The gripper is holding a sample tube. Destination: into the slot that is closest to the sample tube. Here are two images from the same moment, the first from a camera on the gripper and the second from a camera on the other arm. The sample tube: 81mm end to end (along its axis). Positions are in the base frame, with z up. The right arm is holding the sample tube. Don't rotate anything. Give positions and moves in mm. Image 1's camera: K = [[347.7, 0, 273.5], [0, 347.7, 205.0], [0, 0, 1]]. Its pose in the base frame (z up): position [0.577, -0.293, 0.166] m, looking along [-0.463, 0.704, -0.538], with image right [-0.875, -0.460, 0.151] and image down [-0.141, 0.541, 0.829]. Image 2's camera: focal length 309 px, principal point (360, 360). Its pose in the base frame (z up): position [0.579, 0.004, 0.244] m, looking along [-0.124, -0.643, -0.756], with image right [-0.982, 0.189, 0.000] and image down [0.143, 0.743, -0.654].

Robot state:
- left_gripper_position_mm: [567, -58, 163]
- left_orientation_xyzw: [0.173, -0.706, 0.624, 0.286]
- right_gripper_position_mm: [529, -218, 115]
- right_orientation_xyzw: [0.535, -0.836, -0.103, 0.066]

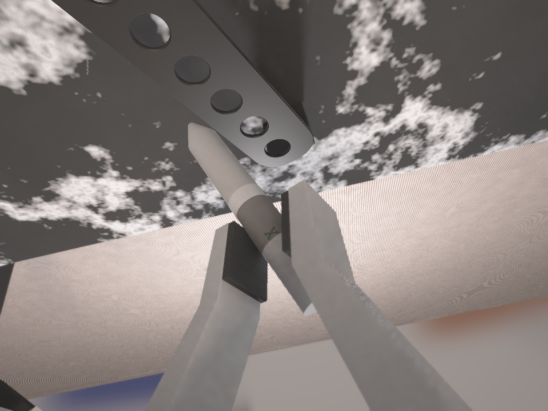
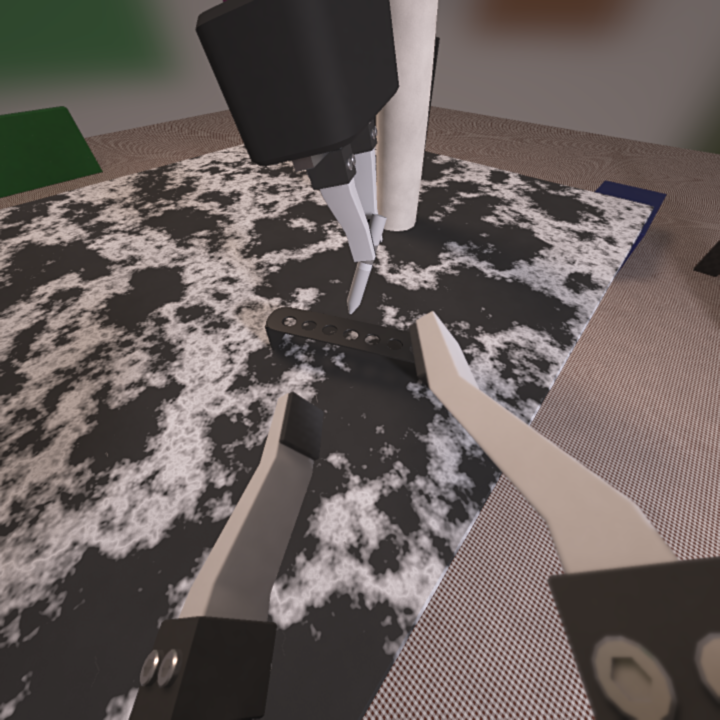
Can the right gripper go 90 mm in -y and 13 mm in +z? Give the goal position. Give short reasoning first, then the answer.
Now at [529, -218, 115]
Move by [0, -90, 13]
x: 529 + 0 = 529
y: -218 - 90 = -308
z: 115 + 13 = 128
So: [529, -308, 128]
